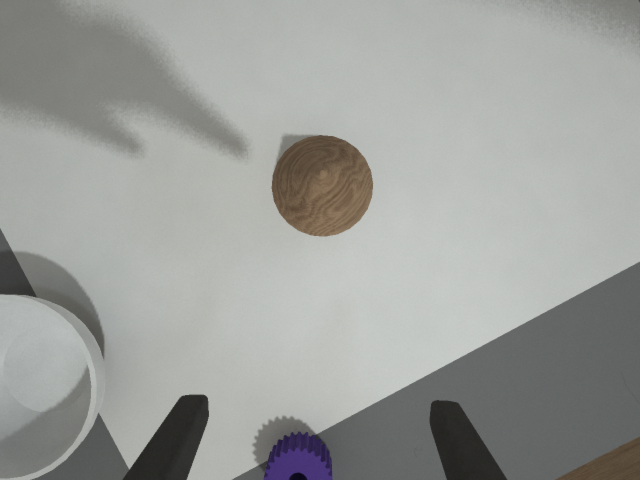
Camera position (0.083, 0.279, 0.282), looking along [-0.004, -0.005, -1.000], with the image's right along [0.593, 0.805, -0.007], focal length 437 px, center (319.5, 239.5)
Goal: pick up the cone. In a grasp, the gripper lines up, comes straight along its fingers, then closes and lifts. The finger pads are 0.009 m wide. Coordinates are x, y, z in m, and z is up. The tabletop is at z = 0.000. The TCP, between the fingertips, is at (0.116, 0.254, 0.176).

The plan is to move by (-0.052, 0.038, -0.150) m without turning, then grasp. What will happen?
It slips out of the fingers as they lift.

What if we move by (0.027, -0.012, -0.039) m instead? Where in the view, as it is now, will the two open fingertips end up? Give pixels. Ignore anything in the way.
(257, 448) and (420, 453)
